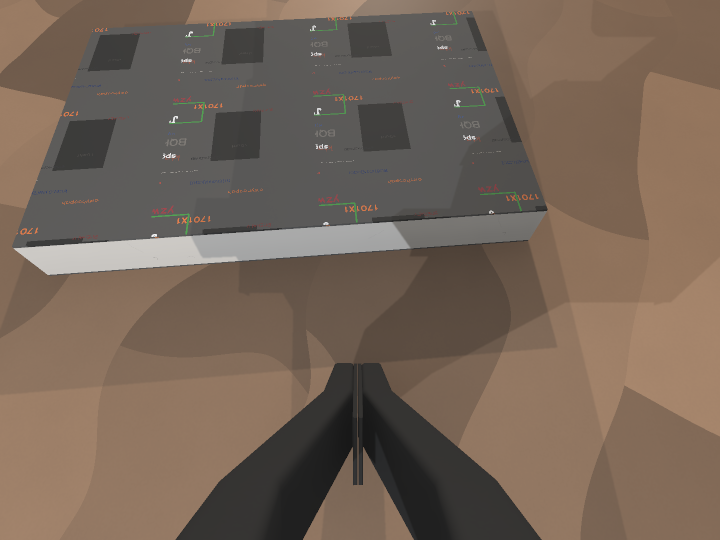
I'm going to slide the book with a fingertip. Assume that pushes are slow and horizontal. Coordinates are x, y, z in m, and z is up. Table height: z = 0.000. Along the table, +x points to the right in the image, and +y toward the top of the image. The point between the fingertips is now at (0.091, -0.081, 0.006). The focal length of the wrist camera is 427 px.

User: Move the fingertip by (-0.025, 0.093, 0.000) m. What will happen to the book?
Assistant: It slides along with almost no turn.
